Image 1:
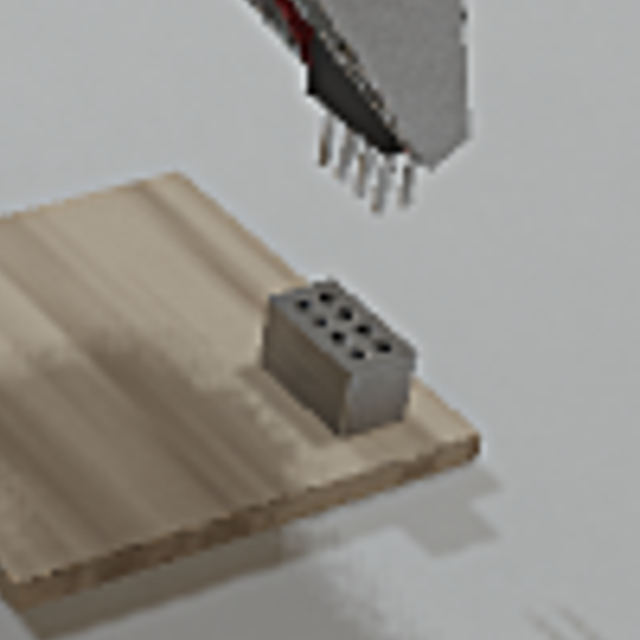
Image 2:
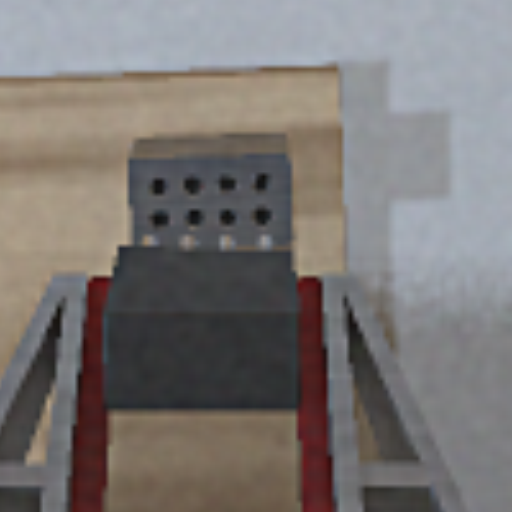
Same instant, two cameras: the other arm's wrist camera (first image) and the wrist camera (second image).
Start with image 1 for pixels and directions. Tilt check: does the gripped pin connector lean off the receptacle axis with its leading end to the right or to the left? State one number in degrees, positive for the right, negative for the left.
0.0

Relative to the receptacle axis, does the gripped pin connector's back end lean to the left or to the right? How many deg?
0.0°

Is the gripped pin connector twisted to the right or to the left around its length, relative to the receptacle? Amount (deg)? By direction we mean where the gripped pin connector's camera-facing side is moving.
left, 2.4°
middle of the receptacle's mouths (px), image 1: (342, 325)
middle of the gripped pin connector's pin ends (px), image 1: (364, 183)
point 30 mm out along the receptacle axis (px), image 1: (379, 91)
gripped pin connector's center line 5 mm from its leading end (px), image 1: (370, 143)
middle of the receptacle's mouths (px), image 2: (210, 202)
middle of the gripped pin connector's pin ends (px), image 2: (207, 261)
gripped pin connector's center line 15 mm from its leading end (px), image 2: (204, 320)
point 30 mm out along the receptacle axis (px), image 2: (204, 303)
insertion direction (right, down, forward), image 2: [0.01, -0.13, 0.99]
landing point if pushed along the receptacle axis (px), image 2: (211, 203)
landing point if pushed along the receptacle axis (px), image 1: (341, 325)
